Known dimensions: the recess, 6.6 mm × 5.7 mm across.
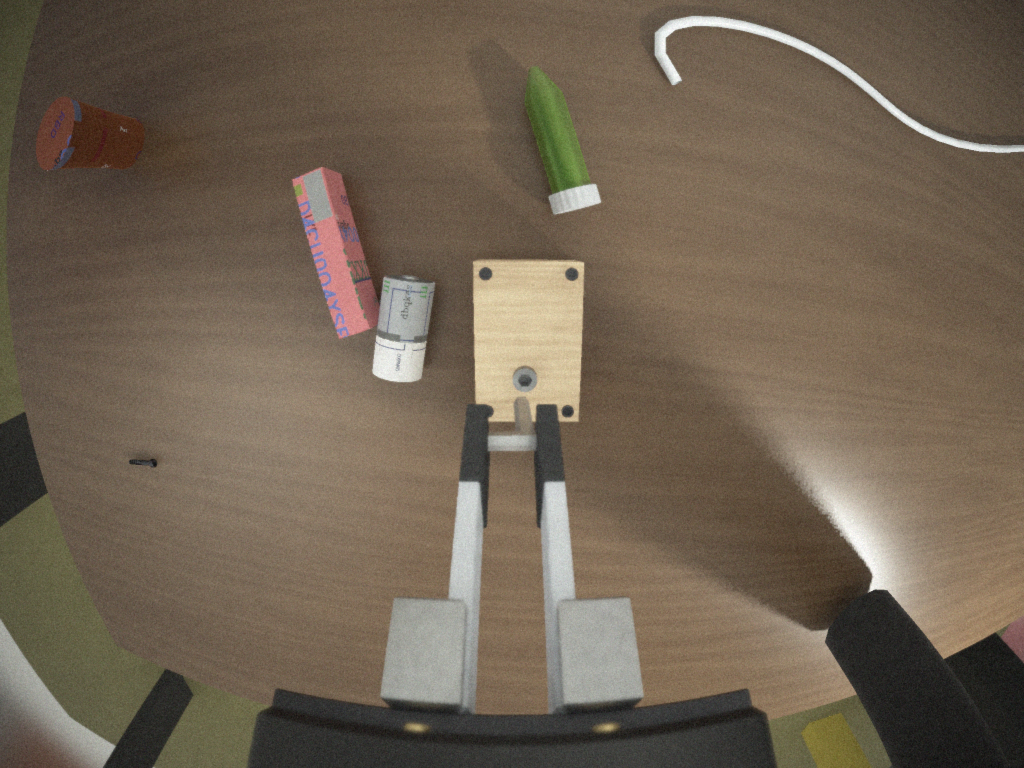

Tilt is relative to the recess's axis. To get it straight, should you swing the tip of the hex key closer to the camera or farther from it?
farther
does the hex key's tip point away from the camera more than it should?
no
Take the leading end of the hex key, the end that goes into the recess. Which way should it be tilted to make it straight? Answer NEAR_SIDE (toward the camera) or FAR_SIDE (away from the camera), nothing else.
FAR_SIDE
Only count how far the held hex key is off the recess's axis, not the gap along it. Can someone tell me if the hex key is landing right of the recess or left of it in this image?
It's landing left of it.
